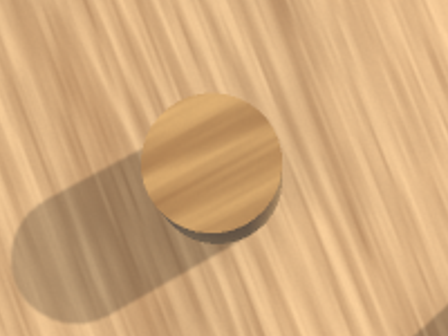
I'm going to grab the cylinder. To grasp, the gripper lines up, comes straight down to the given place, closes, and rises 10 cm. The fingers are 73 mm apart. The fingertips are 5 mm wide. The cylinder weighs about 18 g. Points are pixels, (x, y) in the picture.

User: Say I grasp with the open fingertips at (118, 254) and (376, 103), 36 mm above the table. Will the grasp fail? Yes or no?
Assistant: Yes
